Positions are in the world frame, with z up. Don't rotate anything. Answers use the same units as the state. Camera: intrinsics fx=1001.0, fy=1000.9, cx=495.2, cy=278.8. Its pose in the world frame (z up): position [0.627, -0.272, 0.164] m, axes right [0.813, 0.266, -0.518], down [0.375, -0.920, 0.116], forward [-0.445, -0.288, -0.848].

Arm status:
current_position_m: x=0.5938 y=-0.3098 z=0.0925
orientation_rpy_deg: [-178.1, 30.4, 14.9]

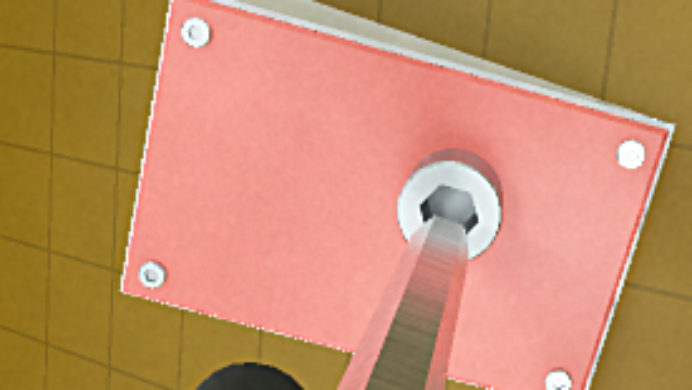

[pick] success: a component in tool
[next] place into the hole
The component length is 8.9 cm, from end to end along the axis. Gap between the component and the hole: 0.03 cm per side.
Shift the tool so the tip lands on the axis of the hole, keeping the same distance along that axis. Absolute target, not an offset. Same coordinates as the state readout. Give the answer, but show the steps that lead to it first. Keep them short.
Now at x=0.5938 y=-0.3098 z=0.0925
Move by x=0.0000 y=0.0024 z=0.0000
x: 0.5938 + 0.0000 = 0.5938
y: -0.3098 + 0.0024 = -0.3074
z: 0.0925 + 0.0000 = 0.0925
Answer: x=0.5938 y=-0.3074 z=0.0925
